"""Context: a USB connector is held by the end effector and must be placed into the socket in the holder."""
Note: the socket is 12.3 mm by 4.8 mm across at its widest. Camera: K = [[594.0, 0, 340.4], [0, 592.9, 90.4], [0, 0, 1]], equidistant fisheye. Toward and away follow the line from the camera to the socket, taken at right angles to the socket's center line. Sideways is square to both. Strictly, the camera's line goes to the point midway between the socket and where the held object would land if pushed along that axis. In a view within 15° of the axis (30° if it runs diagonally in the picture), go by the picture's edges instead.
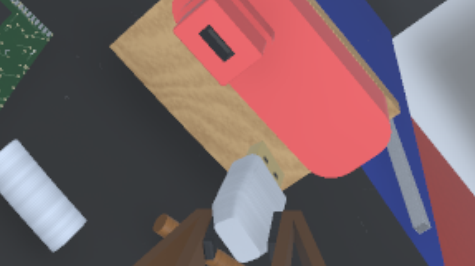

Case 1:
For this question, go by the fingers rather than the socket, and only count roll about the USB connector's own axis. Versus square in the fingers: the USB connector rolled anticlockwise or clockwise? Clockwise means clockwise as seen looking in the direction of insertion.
anticlockwise

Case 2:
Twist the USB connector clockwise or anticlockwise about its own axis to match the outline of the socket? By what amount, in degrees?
anticlockwise, 10°

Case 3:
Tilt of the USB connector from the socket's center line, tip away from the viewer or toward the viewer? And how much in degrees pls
away, 1°

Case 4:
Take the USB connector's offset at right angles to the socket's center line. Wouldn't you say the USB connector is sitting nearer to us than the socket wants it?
No
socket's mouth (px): [216, 43]
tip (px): [267, 160]
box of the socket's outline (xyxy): [197, 24, 235, 62]
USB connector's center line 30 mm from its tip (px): [244, 221]
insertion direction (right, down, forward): [0.00, -0.41, 0.91]
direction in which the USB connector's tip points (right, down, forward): [0.07, -0.37, 0.93]
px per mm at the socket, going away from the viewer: 3.0
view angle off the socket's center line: 23°
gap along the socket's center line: 30 mm
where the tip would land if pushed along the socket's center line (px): [277, 112]
